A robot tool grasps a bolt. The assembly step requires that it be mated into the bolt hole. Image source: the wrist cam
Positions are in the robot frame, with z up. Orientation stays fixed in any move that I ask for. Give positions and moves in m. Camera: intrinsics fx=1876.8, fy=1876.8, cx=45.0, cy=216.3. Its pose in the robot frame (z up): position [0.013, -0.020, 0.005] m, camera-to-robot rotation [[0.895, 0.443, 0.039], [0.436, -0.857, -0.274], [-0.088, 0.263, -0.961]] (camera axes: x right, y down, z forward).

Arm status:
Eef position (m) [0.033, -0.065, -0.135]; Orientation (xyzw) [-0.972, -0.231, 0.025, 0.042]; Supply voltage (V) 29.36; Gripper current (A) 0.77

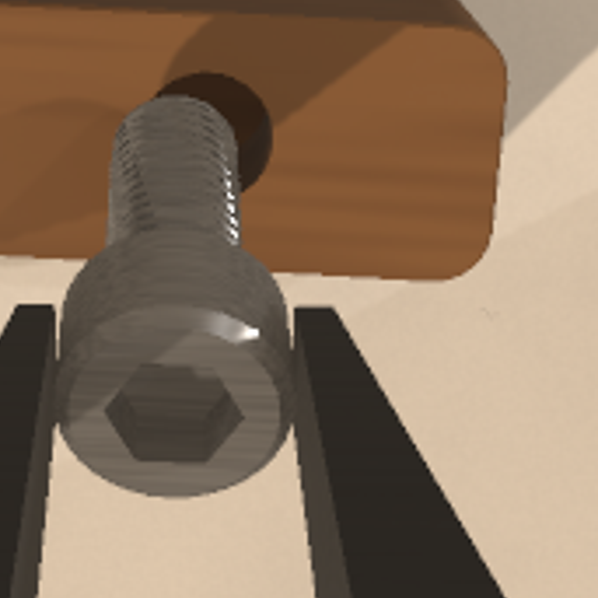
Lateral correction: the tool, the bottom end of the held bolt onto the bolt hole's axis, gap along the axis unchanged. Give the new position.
[0.036, -0.064, -0.135]
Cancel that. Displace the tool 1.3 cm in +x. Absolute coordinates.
[0.046, -0.065, -0.135]
